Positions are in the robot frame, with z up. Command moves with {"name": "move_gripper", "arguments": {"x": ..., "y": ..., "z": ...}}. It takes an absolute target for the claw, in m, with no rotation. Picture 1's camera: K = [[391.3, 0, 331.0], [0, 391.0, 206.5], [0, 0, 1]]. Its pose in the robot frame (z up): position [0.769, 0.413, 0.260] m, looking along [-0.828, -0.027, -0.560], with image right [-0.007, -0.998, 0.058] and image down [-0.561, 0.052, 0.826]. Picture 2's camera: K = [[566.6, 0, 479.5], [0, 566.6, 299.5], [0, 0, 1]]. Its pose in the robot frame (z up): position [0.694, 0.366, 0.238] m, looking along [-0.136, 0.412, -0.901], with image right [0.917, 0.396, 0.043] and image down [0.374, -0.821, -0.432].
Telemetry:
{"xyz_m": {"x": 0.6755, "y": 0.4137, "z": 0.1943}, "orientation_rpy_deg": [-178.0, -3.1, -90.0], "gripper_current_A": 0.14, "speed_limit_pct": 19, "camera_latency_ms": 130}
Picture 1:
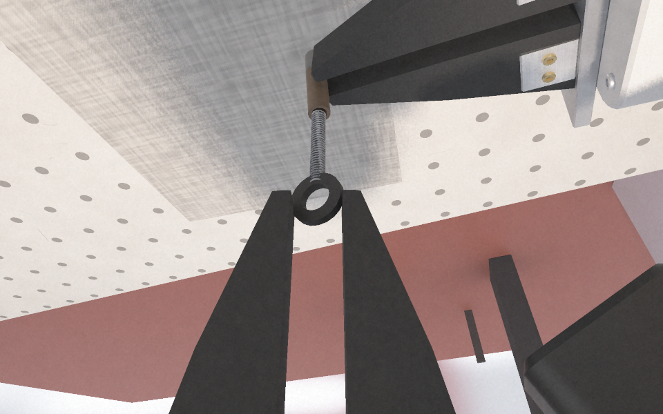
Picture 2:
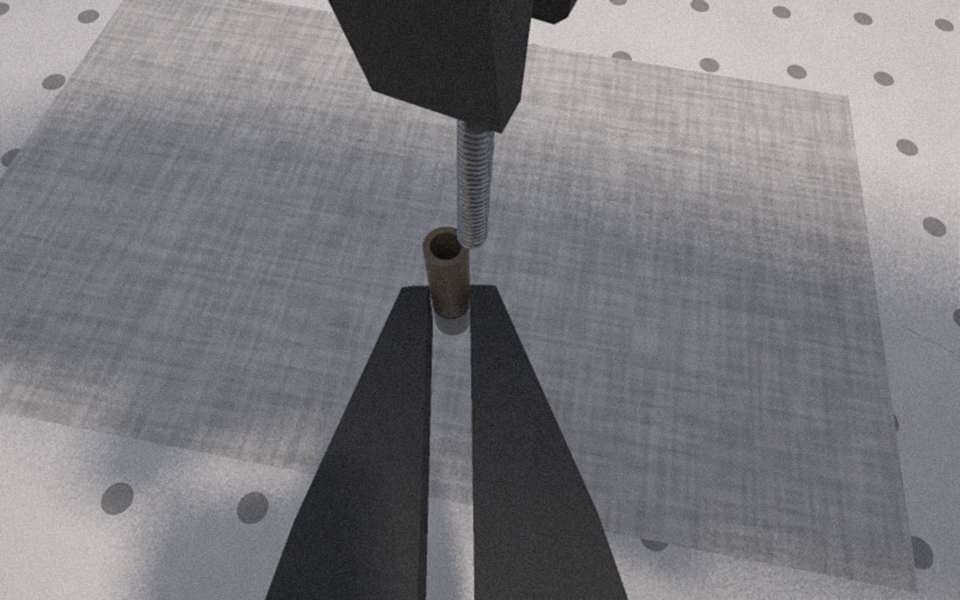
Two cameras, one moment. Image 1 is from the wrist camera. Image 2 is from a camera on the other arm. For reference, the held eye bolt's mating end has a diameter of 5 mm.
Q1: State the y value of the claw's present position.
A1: 0.4137 m
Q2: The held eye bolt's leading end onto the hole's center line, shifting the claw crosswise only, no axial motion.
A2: {"name": "move_gripper", "arguments": {"x": 0.6706, "y": 0.4133, "z": 0.1941}}
